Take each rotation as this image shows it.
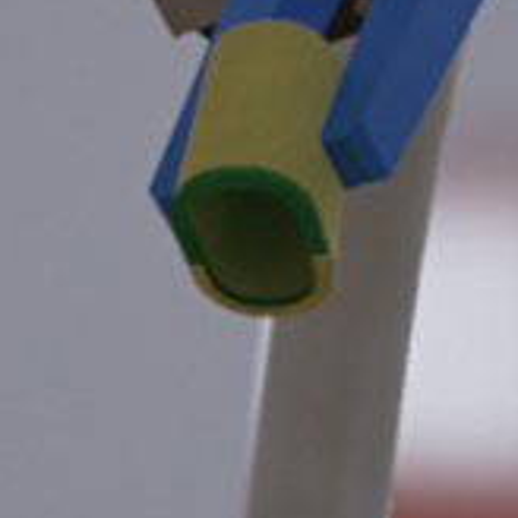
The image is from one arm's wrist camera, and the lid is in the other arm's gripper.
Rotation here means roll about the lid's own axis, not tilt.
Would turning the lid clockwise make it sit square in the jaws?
no

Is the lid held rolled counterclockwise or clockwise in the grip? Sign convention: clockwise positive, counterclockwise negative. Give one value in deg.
15

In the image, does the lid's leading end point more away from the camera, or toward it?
toward
